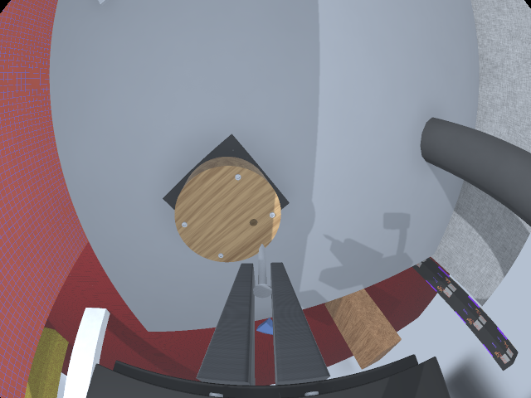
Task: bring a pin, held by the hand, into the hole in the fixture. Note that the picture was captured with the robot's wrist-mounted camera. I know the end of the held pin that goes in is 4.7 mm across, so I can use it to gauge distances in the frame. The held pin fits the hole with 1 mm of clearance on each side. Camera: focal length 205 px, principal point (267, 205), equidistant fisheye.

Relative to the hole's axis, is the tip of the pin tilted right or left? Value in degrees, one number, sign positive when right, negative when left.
+10
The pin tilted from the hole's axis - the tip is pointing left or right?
Right
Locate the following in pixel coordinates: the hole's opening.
(253, 222)
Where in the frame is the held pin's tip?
(262, 243)
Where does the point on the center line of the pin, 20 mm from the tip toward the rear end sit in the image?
(262, 262)
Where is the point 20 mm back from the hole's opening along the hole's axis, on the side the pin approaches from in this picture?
(257, 235)
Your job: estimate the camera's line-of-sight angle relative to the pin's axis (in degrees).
35
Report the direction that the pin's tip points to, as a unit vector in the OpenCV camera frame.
[-0.02, -0.42, 0.91]
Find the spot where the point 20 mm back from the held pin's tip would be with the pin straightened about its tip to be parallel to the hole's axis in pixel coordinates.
(268, 261)
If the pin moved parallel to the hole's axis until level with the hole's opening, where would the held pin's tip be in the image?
(255, 223)
